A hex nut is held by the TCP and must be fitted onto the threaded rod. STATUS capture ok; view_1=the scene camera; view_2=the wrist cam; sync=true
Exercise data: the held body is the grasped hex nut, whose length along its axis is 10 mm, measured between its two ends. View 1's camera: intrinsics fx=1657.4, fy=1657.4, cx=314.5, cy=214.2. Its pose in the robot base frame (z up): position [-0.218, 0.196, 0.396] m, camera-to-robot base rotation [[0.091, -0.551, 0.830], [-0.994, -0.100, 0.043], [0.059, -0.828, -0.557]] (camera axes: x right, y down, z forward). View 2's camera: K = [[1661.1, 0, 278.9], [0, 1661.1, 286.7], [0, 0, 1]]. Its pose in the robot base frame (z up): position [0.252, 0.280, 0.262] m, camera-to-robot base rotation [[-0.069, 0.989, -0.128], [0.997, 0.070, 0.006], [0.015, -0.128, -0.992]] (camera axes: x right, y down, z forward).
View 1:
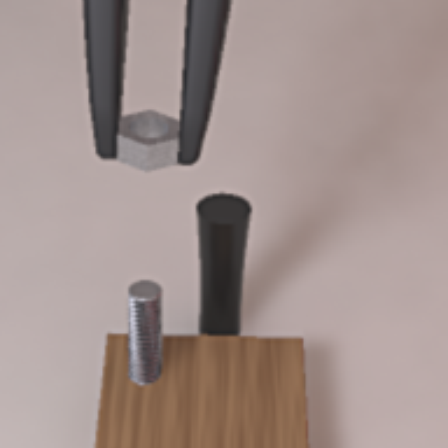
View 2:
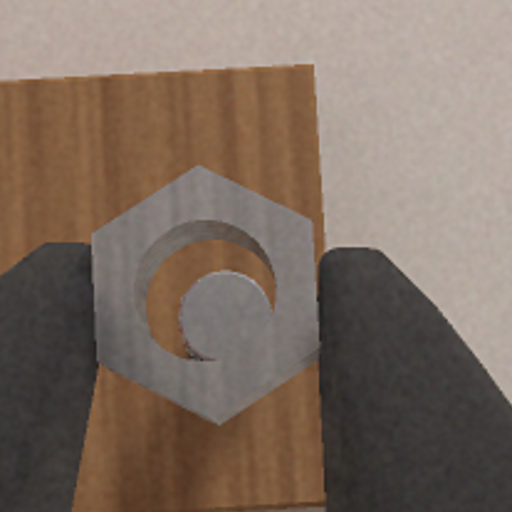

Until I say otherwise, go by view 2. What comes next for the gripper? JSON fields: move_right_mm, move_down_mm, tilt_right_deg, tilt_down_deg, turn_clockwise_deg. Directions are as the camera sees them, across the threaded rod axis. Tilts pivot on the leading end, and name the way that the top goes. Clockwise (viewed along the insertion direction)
{"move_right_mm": 0.3, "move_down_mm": -4.6, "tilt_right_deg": 2, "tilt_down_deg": 1, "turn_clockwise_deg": 0}

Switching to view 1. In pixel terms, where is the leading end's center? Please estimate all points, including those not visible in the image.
(147, 154)

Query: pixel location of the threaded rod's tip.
(145, 289)

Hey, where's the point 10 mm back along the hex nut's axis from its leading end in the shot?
(149, 128)

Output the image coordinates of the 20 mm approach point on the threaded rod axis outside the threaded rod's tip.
(145, 241)

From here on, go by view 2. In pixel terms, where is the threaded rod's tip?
(225, 316)

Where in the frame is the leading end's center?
(212, 305)

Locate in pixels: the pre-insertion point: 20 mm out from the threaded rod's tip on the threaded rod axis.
(222, 297)

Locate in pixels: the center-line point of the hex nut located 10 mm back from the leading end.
(205, 290)

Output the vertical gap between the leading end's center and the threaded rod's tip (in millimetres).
51.4 mm

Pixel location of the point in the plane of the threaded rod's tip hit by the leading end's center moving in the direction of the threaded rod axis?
(222, 354)

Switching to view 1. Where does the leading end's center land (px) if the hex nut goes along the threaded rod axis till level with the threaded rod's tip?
(147, 281)

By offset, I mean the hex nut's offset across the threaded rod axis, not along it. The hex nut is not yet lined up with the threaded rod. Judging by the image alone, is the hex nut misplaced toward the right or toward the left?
Toward the right

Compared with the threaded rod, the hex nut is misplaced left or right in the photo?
Right
